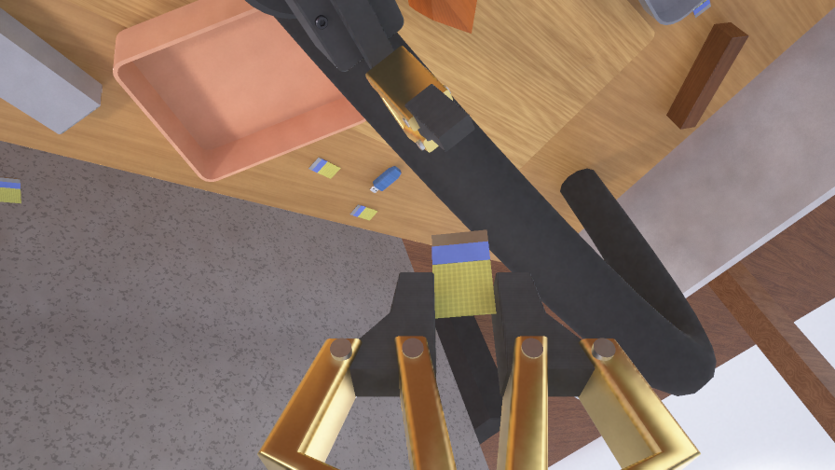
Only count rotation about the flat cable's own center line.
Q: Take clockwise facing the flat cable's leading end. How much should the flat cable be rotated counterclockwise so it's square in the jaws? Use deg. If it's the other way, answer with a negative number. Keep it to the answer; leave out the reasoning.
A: 9.0
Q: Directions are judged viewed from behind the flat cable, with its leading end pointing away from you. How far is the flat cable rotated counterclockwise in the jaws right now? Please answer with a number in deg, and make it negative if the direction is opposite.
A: 9.0
